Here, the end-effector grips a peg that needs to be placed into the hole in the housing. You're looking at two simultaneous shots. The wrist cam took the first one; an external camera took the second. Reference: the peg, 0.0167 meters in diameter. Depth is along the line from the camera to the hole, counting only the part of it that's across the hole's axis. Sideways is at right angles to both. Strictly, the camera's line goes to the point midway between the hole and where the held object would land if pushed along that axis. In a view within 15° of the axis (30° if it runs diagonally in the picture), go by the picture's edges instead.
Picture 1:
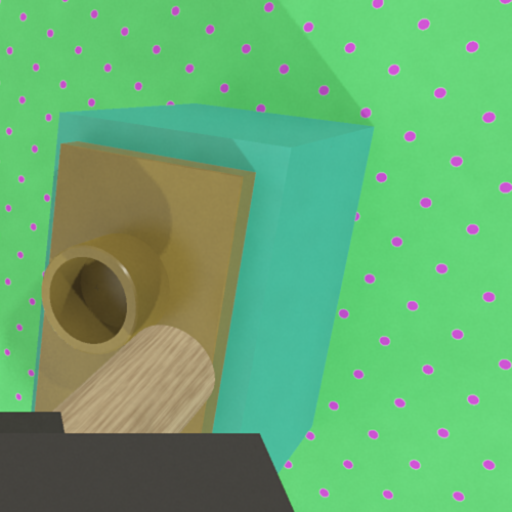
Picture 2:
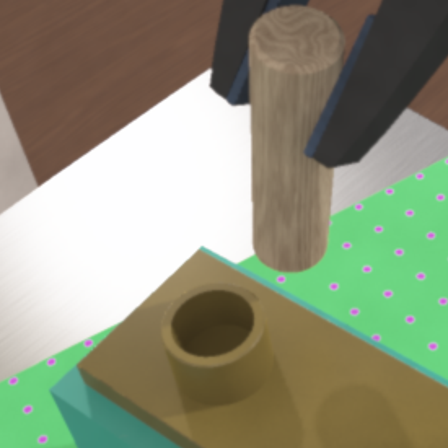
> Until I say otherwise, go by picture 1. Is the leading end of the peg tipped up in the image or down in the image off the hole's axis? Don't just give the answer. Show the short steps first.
Leading end at (173,364)
20 mm back along its center line: (119,421)
If it were straight, that would be at (121,402)
The difference has a component of 16.1 px down in the image
At about 6.39 px/mm, that's 16.1 / 6.39 = 2.5 mm
Its rear end leans asin(2.5 / 20) = 7° that way, so its leading end points up in the image
So: Up
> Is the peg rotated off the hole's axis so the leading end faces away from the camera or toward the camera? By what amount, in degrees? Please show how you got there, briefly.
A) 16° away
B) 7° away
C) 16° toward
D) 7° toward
Leading end at (173,364)
20 mm back along its center line: (119,421)
If it were straight, that would be at (121,402)
The difference has a component of 12.9 px away from the camera
At about 5.02 px/mm, that's 12.9 / 5.02 = 2.6 mm
Its rear end leans asin(2.6 / 20) = 7° that way, so its leading end points toward the camera
So: D
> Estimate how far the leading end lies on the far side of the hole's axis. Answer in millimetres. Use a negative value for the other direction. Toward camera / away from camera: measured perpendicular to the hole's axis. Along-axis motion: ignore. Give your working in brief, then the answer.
Picture 1: leading end at (173,364), hole at (86,300)
Picture 2: leading end at (289,244), hole at (212,322)
Let g be the gap along the axis, d the offset away from picture 1's camera, and s the offset downward in picture 1
s ≈ 18.7 mm
In picture 1 it looks -9.3 mm out along the axis: 0.56 g + 0.82 d - 0.09 s = -9.3
In picture 2 it looks 12.1 mm out along the axis: 0.63 g - 0.76 d - 0.14 s = 12.1
Solving: g = 6.7 mm, d = -13.8 mm
So: -13.8
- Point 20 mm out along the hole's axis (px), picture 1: (31,326)
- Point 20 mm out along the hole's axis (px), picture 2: (196,262)
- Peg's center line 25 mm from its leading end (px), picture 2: (292,173)
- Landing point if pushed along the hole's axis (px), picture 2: (293,263)
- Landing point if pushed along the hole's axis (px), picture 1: (188,353)
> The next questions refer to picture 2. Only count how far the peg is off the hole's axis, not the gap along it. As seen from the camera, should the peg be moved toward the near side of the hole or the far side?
near
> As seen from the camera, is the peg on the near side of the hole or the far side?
far
